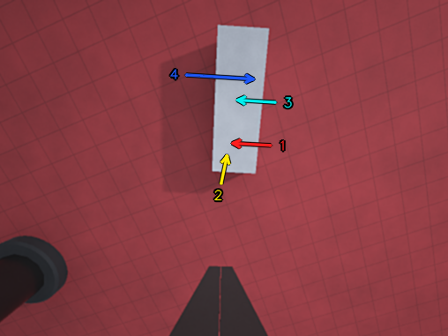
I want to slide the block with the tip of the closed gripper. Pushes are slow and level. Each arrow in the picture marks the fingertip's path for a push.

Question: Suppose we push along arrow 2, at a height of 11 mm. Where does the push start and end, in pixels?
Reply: From [221, 183] to [226, 155]

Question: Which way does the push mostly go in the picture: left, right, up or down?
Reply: up

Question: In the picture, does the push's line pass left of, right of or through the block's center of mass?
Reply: Through it

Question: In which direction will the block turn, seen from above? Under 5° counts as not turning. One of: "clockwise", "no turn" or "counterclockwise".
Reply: no turn
